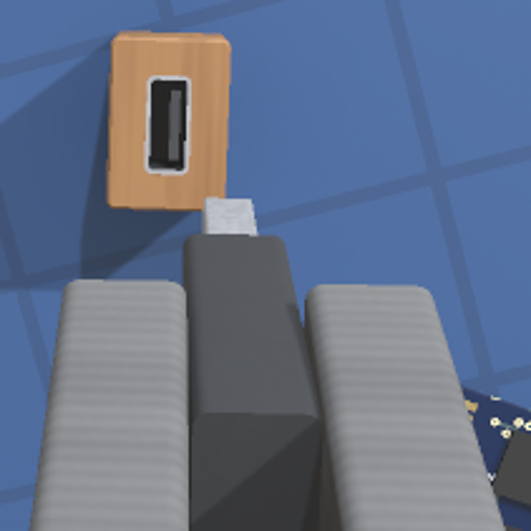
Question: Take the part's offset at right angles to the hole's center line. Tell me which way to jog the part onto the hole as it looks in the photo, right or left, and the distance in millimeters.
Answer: Left, 5.4 millimeters
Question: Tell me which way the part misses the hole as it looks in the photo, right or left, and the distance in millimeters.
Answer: Right, 5.4 millimeters
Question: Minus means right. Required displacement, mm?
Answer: 5.4 mm
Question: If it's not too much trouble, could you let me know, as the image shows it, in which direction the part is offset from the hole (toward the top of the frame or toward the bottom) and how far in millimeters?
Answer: Toward the bottom of the frame, 5.5 mm
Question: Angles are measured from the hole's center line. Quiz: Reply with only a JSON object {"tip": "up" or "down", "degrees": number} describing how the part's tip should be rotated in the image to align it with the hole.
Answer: {"tip": "down", "degrees": 12}
